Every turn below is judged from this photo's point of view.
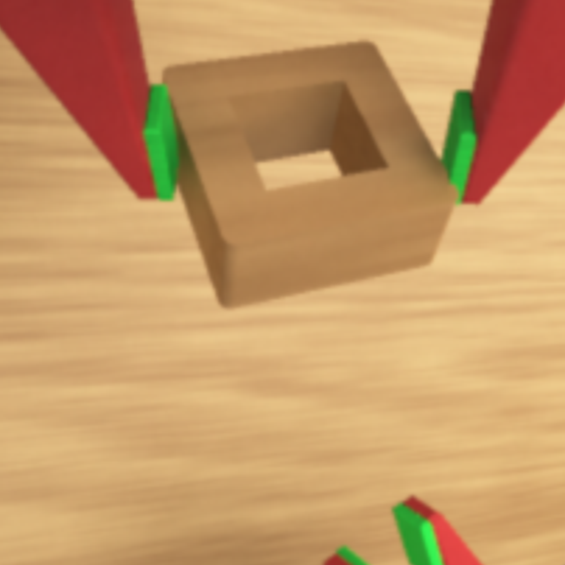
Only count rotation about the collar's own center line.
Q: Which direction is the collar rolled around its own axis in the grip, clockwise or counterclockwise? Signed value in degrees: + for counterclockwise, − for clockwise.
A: 20

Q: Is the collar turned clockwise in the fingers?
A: No

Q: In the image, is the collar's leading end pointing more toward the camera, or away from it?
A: Away
